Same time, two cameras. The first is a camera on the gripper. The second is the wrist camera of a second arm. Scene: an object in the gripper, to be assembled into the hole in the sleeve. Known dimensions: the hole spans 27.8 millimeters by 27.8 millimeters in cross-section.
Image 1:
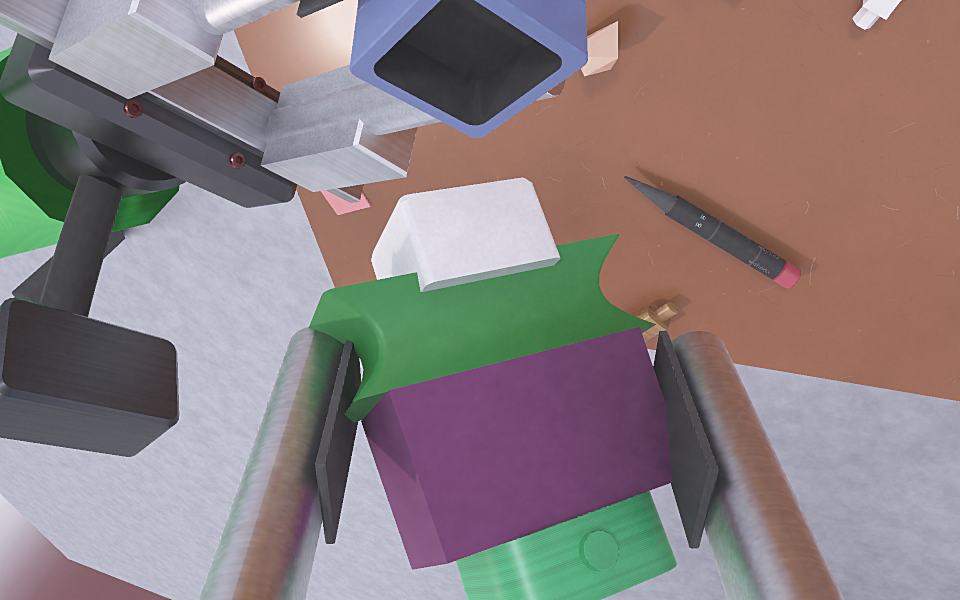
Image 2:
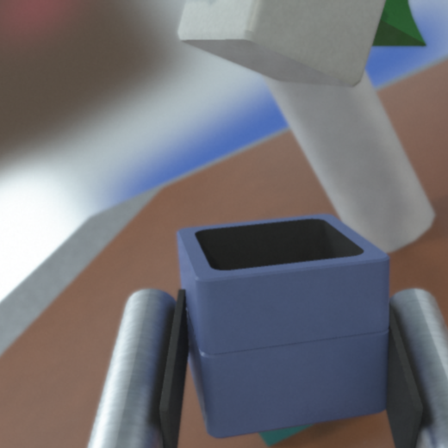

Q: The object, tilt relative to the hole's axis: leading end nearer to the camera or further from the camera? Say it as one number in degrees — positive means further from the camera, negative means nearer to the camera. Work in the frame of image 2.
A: -11
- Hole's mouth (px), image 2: [273, 241]
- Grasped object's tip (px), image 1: [446, 217]
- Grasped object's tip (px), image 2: [265, 63]
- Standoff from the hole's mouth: 0.033 m
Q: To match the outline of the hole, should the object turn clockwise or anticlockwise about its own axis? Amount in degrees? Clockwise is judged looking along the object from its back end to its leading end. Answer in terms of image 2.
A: Clockwise, 21°
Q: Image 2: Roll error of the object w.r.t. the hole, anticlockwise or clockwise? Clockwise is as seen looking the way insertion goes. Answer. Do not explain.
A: Anticlockwise
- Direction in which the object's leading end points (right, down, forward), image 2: [-0.28, 0.95, 0.12]
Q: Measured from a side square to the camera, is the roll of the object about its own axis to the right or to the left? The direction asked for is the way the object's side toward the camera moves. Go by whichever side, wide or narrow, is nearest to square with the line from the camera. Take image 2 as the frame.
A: Right
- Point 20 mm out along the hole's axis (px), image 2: [269, 135]
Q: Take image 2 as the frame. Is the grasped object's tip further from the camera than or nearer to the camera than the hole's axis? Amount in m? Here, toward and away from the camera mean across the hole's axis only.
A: Nearer, 0.003 m
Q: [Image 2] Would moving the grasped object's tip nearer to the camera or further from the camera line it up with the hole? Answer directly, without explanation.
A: Further
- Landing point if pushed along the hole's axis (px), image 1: [454, 72]
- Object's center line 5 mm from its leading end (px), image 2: [273, 34]
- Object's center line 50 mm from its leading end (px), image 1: [540, 493]
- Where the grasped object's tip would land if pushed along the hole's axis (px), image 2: [272, 245]
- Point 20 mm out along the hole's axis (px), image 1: [462, 152]
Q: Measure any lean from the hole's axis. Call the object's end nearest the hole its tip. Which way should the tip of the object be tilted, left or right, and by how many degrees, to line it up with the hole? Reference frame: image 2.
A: Right, 19 degrees
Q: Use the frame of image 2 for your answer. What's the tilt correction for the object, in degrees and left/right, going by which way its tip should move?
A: 19° right
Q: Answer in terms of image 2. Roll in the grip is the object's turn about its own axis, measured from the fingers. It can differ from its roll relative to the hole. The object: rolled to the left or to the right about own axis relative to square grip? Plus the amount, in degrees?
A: Left, 19°
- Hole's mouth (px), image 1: [466, 66]
